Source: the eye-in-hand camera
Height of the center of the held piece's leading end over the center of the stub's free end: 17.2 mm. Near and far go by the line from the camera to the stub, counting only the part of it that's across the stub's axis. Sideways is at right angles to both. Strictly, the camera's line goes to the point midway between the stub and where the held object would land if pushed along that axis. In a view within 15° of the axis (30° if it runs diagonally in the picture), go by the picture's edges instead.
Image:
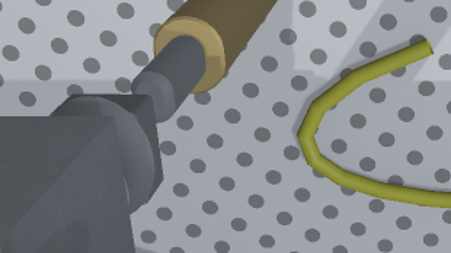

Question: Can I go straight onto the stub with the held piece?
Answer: Yes. It's lined up and straight, so guide it straight on.
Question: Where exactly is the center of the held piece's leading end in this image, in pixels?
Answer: (117, 138)
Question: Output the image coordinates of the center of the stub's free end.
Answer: (150, 100)
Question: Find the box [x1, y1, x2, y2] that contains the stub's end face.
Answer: [136, 82, 164, 119]
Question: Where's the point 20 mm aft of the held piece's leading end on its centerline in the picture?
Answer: (70, 193)
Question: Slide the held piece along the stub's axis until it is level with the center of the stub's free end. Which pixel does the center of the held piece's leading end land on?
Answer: (150, 100)
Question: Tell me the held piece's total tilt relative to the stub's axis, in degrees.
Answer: 0°
